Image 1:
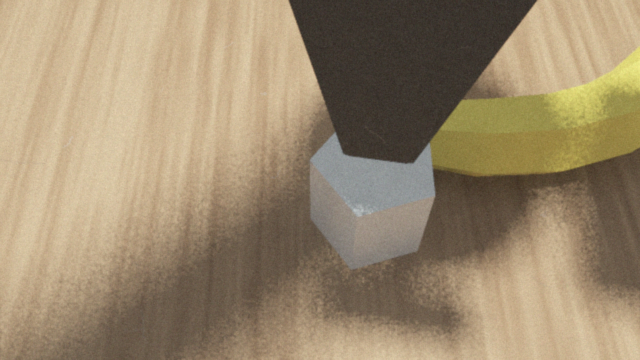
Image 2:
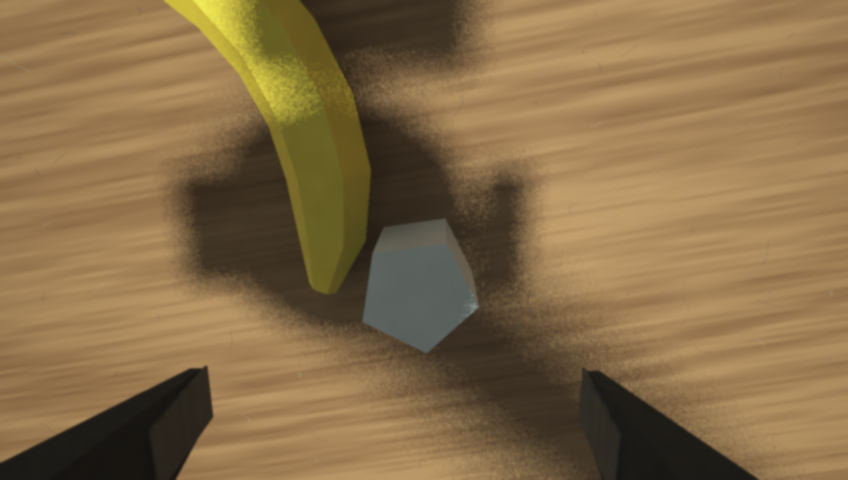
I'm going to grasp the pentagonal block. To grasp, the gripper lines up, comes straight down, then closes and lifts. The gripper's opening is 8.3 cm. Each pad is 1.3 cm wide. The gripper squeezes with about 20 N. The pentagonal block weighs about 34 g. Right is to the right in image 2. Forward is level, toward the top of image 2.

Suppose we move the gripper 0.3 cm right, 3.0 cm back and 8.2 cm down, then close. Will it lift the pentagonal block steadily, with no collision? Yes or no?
No

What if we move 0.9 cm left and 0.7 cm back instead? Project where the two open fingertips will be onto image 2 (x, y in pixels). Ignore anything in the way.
[176, 417] and [539, 420]

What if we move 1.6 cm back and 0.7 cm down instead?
[228, 433] and [567, 436]

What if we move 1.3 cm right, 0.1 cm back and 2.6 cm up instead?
[224, 473] and [693, 479]
